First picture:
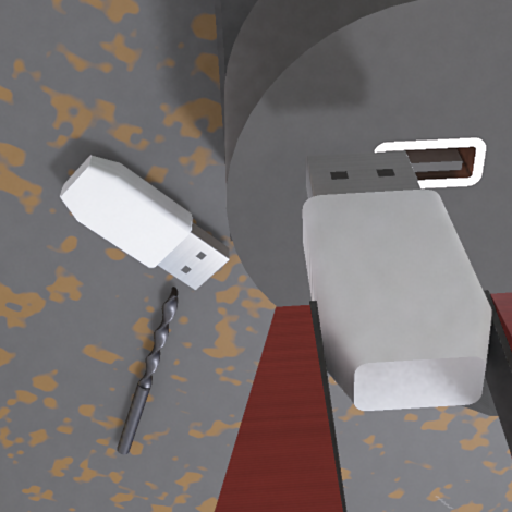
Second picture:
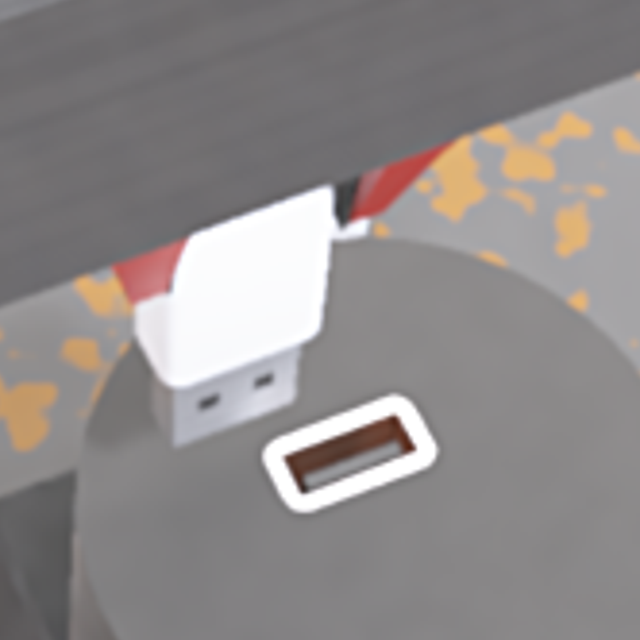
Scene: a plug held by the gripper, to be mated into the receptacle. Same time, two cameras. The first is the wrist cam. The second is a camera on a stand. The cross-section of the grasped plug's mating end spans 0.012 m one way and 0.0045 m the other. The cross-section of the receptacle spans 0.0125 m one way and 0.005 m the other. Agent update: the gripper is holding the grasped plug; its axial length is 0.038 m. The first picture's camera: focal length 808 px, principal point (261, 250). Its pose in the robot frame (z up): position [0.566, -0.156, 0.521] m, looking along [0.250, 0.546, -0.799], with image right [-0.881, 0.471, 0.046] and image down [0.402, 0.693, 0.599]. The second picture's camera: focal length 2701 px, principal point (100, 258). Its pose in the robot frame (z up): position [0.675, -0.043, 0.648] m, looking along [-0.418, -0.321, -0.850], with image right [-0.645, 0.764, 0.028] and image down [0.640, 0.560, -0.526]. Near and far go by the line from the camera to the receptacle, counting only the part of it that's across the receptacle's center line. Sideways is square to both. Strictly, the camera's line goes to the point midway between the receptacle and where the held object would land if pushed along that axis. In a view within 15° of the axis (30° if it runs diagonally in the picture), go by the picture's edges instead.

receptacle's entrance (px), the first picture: (428, 164)
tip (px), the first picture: (355, 168)
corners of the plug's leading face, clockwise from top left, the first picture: (305, 154), (405, 149), (403, 182), (305, 187)
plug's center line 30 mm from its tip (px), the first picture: (400, 322)
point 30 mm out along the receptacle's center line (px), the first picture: (489, 313)
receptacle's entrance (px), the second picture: (349, 453)
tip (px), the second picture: (222, 406)
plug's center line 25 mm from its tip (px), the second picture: (233, 243)
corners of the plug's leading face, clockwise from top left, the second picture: (151, 410), (272, 363), (294, 402), (172, 449)
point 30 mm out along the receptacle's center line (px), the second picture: (388, 284)
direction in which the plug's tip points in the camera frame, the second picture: [0.00, 0.58, 0.82]
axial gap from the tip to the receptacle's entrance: 8.4 mm
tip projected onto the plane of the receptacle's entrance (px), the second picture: (216, 450)
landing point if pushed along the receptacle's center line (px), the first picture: (346, 135)
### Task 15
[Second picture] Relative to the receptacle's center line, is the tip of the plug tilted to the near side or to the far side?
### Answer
near side
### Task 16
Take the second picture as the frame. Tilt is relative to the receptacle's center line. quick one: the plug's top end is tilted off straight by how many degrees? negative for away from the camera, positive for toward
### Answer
-3°
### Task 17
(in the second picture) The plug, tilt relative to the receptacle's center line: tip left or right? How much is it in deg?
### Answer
right, 2°
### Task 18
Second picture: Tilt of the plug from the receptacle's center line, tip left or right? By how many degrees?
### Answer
right, 2°
